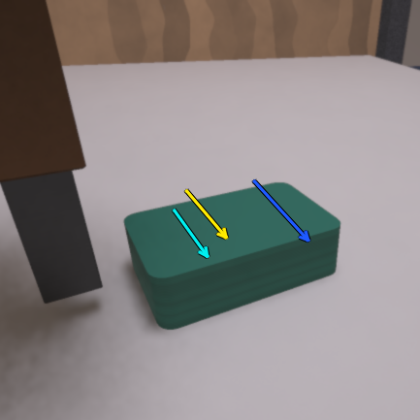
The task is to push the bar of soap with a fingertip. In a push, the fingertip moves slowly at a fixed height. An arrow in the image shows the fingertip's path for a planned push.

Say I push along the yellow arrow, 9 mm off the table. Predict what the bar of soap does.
It slides along with almost no turn.
